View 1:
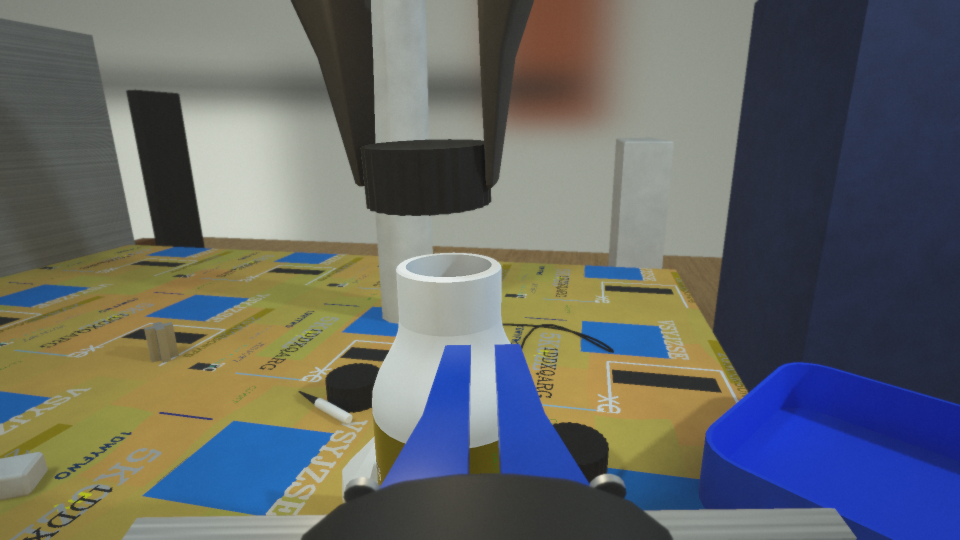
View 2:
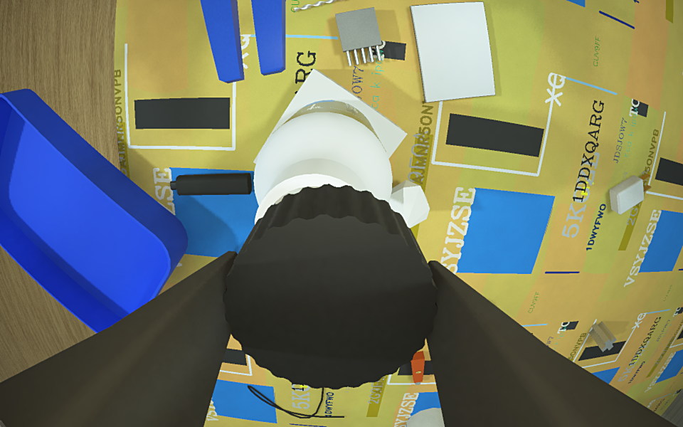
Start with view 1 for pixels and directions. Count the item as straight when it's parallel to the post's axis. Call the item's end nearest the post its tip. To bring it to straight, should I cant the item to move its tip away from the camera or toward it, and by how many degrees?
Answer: Tip toward the camera, 2.6°
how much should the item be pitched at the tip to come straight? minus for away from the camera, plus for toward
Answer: +2.6°
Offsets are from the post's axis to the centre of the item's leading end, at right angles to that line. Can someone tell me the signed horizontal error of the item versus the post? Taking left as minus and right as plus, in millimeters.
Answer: -6.1 mm
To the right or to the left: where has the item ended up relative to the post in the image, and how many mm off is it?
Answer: To the left, 6.1 mm
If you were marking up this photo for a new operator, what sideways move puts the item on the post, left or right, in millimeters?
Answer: Right, 6.1 mm
